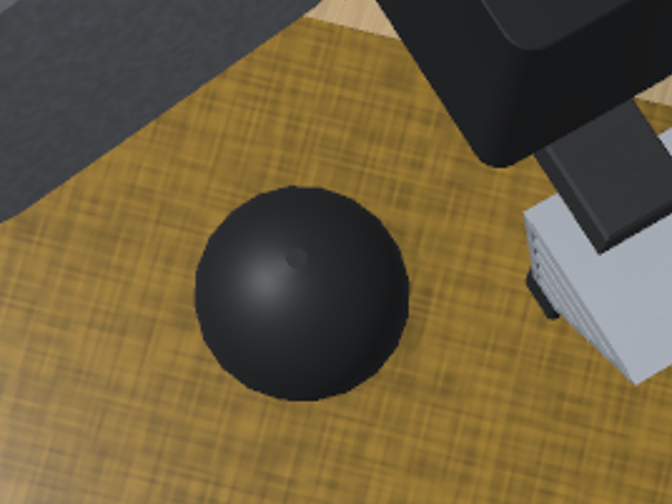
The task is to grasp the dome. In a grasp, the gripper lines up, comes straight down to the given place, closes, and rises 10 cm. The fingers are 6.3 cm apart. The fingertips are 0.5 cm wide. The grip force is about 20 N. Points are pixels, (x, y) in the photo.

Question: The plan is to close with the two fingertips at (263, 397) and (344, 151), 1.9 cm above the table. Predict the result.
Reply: It slips out of the fingers as they lift.
